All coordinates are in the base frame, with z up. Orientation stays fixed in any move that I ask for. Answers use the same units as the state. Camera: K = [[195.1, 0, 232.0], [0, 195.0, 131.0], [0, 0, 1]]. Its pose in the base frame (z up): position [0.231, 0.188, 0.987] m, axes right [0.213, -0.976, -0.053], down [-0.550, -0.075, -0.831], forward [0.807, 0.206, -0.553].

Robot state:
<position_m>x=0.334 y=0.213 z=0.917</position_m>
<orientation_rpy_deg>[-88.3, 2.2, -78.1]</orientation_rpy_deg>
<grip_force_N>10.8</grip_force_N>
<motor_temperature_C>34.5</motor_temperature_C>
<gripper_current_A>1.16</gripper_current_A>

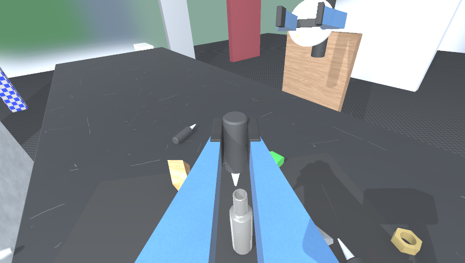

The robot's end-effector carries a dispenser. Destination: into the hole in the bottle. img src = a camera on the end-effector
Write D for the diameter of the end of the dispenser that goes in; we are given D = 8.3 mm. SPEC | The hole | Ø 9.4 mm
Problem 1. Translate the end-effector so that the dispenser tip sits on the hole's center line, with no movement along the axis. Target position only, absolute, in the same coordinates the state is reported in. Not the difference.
x=0.335 y=0.210 z=0.917
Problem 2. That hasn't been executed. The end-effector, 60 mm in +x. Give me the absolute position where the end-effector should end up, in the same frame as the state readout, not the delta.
x=0.394 y=0.213 z=0.917
